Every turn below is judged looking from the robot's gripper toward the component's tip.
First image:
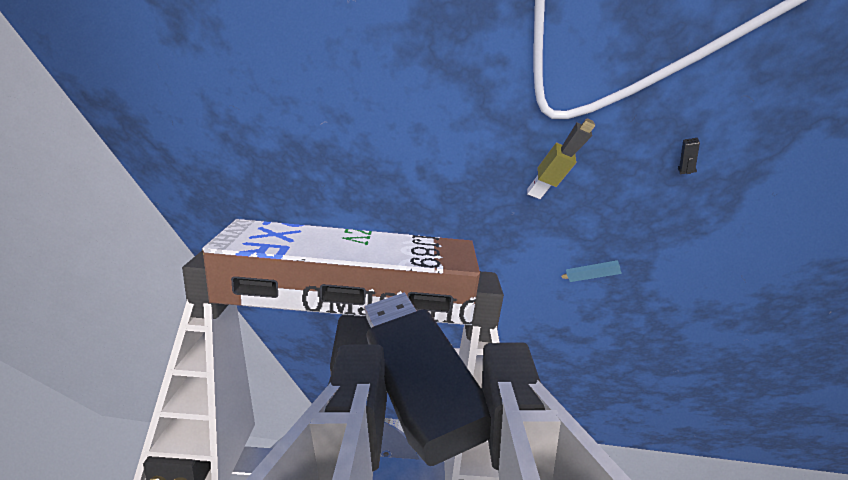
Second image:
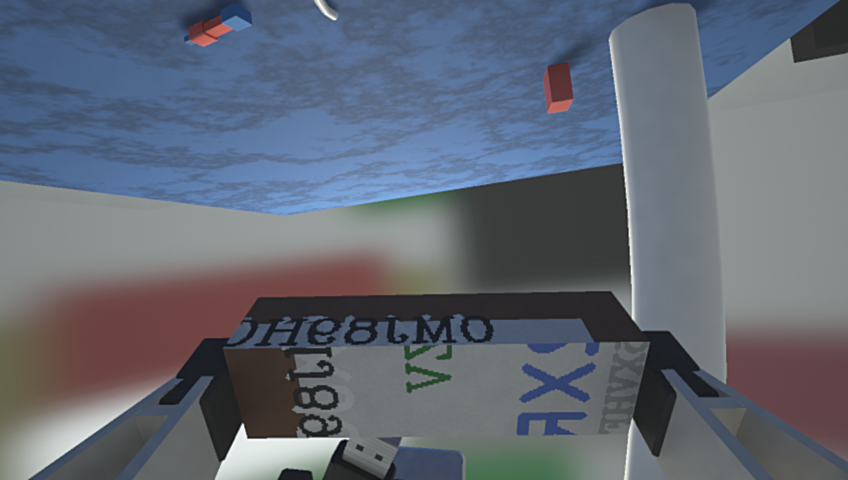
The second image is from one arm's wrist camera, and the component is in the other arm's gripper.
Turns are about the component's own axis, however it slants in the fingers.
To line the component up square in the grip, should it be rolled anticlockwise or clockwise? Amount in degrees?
7° clockwise
